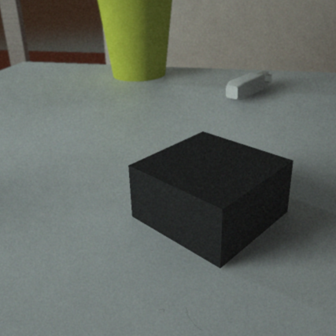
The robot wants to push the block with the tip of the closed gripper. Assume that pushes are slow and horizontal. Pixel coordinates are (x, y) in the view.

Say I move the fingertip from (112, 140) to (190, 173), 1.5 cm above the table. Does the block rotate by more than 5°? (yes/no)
no
